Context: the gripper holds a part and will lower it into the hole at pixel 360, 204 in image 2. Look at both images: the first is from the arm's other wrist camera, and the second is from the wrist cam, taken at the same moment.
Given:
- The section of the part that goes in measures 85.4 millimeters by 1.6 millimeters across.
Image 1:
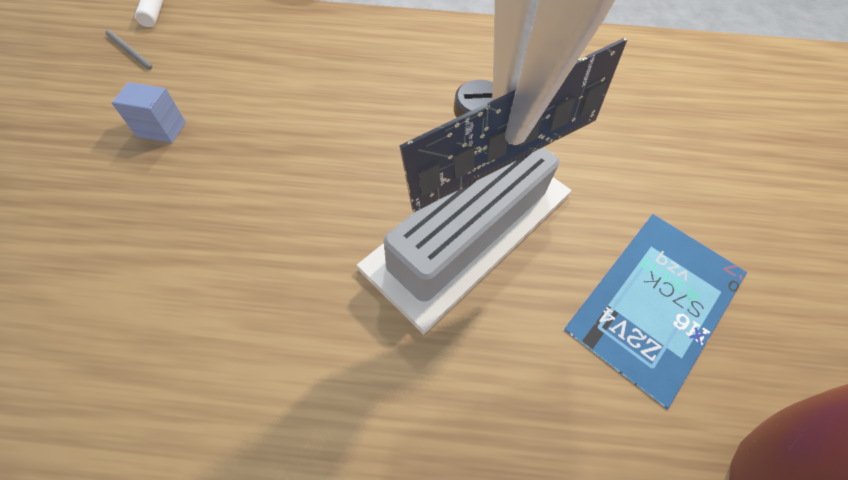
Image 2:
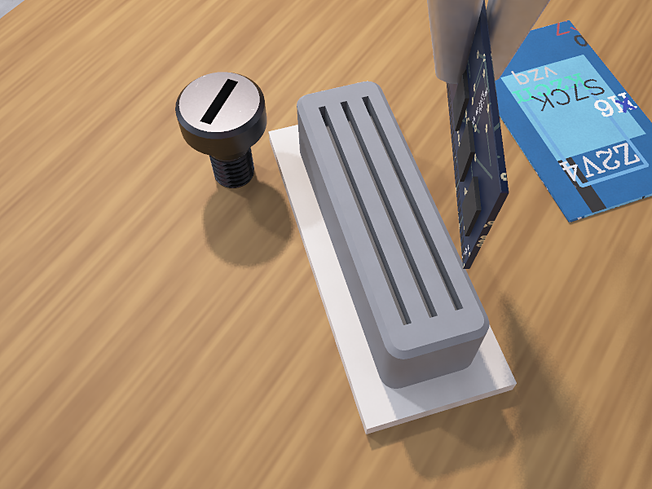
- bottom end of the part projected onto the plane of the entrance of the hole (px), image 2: (432, 205)
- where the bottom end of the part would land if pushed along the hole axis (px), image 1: (489, 220)
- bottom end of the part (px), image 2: (452, 117)
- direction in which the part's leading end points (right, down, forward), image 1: [0.09, 0.45, 0.89]
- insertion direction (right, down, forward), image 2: [0.01, 0.51, 0.86]
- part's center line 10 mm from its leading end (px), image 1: (509, 147)
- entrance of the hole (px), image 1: (466, 186)
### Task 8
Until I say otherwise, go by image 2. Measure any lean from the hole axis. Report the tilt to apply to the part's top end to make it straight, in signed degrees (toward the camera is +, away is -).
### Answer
-7°
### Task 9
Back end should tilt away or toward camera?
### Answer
away
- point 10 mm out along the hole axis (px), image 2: (361, 185)
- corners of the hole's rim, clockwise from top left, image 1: (404, 234), (516, 142), (520, 145), (408, 237)
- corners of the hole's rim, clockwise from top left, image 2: (319, 110), (326, 108), (410, 319), (402, 321)
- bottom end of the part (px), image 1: (506, 164)
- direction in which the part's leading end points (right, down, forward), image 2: [0.01, 0.40, 0.92]
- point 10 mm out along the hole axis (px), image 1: (468, 174)
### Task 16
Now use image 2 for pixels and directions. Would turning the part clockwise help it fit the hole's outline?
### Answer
No.
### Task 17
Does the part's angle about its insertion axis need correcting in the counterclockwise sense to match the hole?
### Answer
Yes.
